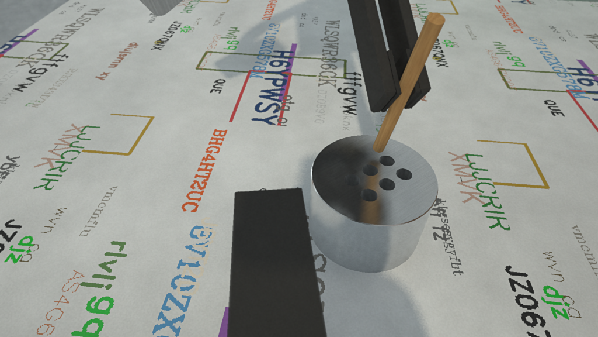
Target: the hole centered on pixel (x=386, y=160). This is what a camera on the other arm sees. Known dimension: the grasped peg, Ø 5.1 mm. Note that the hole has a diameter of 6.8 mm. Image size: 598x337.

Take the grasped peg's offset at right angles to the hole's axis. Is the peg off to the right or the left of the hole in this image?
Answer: The left
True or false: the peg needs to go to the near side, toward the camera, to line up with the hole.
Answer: True
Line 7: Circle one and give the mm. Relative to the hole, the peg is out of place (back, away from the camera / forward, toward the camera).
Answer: Back, away from the camera, 2.1 mm
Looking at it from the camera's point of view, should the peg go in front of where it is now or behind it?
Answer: front
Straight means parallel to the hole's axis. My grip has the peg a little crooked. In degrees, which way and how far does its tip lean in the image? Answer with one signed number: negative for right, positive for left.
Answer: 7°
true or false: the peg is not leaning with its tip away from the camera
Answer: false
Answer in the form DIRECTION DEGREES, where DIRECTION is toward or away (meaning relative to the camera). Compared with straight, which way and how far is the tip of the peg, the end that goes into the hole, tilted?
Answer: away 13
